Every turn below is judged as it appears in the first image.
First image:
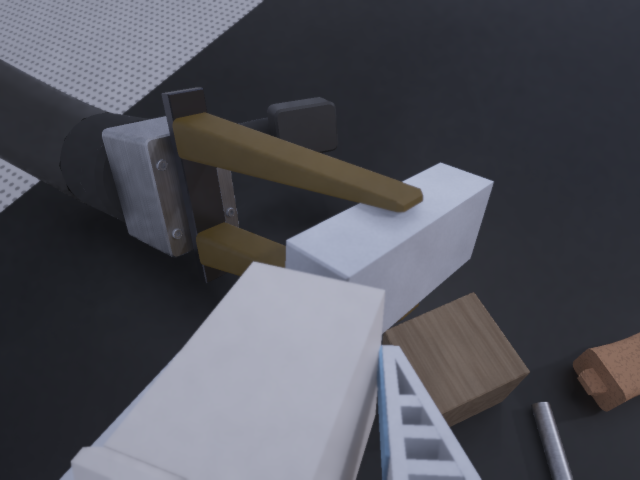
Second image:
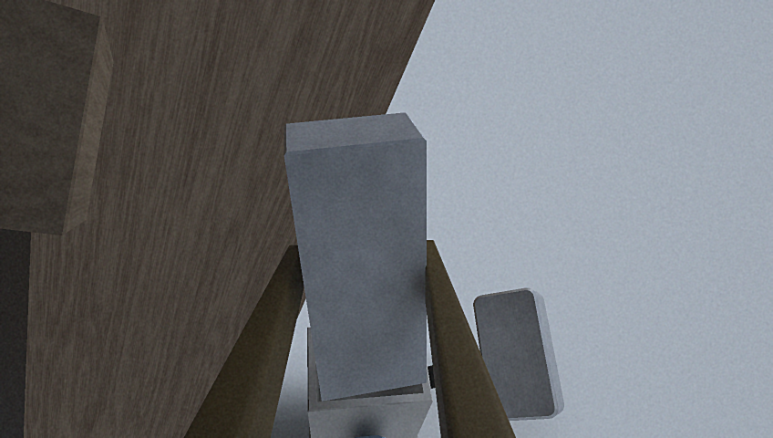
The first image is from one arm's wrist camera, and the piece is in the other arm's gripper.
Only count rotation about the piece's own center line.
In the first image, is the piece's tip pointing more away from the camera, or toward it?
toward

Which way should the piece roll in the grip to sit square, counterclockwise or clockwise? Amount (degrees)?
counterclockwise, 10 deg

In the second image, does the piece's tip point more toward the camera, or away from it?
away
